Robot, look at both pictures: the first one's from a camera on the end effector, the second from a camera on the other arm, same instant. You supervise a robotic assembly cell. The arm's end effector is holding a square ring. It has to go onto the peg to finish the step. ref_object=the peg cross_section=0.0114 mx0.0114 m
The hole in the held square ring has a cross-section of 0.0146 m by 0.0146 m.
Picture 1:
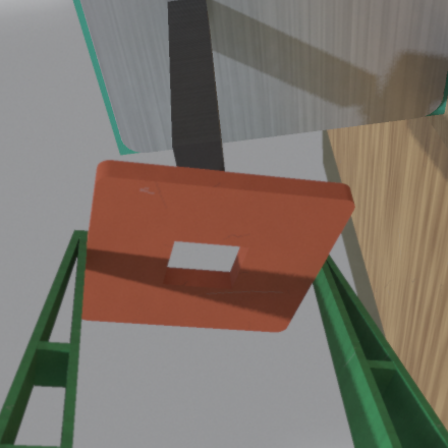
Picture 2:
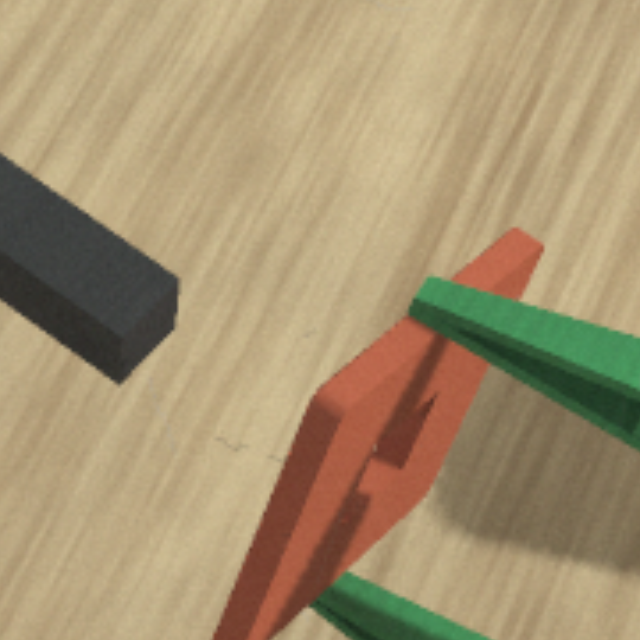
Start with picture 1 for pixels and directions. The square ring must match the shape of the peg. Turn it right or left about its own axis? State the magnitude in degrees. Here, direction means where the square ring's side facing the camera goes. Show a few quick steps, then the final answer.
Across its leading end, its midline runs from [87, 239] to [313, 257]
Matched to the peg, that would run from [90, 261] to [319, 235]
So it's rolled about 19° right
Final answer: Left, 19°

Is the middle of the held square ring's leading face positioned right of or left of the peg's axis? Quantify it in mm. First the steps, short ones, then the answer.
Leading end at [203, 248], peg at [199, 160]
Gap along the axis ≈ 29.7 mm
Pushed straight on, it lands at [196, 145]
Its miss has a component of 2.0 px left
Scale that way ≈ 4.22 px/mm
Offset = 2.0 / 4.22 = 0.5 mm
Final answer: Left, 0.5 mm

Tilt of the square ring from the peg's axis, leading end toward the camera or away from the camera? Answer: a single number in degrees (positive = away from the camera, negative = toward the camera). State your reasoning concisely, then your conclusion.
If it were straight, the square ring would be seen about 54° from end-on
It's seen about 54° from end-on
Its back end leans 54 - 54 = 0°
Final answer: 0

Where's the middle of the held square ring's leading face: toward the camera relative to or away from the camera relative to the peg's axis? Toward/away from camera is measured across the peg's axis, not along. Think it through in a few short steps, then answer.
Picture 1: leading end at [203, 248], peg at [199, 160]
Picture 2: leading end at [361, 438], peg at [149, 332]
Let g be the gap along the axis, d the offset away from picture 1's camera, and s the offset to the right in picture 1
s ≈ -0.5 mm
In picture 1 it looks 17.9 mm out along the axis: 0.72 g + 0.69 d = 17.9
In picture 2 it looks 28.9 mm out along the axis: 0.95 g - 0.17 d + 0.27 s = 28.9
Solving: g = 29.7 mm, d = -5.0 mm
Final answer: Toward

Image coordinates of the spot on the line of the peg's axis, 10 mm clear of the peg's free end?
[201, 191]

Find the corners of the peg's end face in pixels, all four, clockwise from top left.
[172, 146], [220, 140], [225, 173], [179, 179]

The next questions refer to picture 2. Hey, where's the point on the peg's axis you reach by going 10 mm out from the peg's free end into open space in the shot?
[211, 376]

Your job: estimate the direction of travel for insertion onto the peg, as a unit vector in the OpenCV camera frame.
[-0.78, -0.57, 0.27]

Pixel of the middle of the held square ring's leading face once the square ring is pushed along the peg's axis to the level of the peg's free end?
[174, 307]

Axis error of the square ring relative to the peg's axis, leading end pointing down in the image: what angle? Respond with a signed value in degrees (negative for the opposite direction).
0
